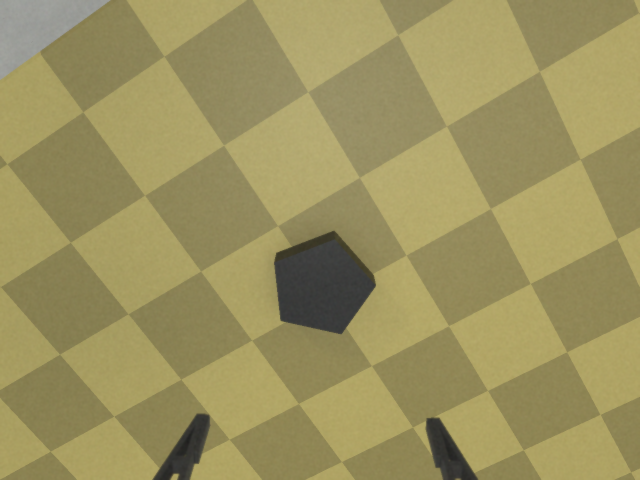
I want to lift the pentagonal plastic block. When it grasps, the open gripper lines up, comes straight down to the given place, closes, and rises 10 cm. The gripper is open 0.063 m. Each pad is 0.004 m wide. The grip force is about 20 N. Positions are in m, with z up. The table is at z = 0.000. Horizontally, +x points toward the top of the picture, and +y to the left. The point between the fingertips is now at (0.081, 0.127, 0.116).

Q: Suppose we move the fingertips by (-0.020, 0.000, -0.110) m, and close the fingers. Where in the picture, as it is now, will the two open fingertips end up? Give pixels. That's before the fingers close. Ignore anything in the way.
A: (255, 310) and (383, 312)

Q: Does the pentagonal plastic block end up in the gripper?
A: Yes

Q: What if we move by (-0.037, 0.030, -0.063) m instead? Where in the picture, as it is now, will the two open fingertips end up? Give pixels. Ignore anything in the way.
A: (173, 397) and (323, 400)

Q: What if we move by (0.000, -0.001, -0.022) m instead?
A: (224, 376) and (415, 379)

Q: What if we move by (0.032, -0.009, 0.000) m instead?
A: (234, 323) and (464, 326)
